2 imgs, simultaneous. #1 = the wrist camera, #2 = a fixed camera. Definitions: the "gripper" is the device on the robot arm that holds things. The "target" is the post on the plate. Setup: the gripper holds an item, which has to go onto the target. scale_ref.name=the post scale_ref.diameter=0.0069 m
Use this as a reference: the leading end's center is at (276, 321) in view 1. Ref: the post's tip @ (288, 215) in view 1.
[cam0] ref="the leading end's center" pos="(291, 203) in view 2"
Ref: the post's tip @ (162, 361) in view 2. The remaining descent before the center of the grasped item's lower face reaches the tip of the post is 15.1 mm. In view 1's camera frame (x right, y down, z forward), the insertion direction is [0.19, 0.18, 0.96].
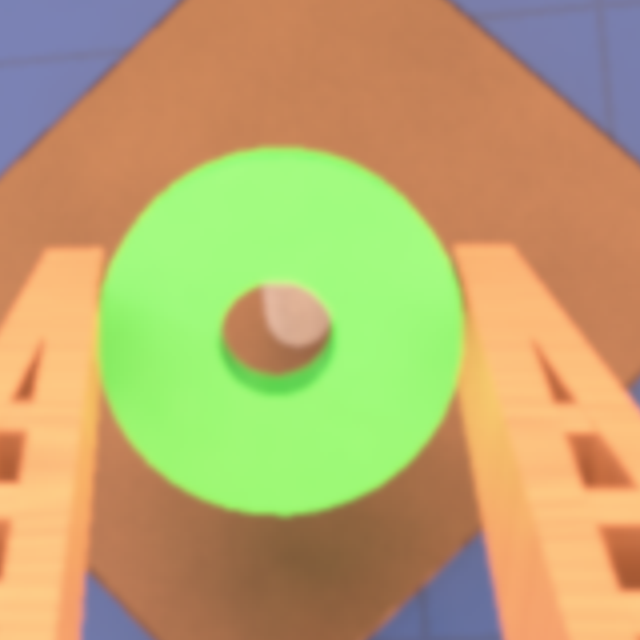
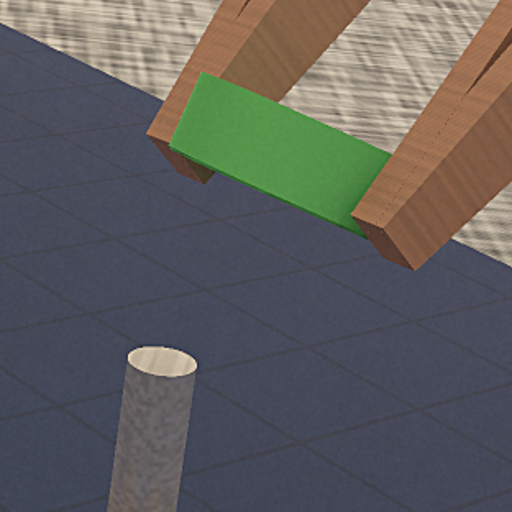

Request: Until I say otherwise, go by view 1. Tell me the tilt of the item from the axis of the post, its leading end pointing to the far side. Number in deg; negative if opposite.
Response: +23.6

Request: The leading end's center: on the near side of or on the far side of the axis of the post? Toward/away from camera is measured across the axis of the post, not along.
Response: near side

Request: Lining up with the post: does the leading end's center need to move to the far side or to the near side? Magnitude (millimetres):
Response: 13.4 mm to the far side

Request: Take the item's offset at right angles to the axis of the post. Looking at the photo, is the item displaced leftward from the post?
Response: Yes

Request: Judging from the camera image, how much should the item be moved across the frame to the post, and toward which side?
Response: 2.1 mm toward the right
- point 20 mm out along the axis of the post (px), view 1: (279, 138)
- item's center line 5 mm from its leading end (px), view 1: (276, 331)
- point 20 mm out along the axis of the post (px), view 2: (188, 170)
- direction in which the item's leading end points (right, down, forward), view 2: [-0.41, 0.91, 0.01]
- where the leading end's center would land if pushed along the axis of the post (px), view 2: (270, 342)
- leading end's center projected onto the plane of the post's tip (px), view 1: (283, 363)
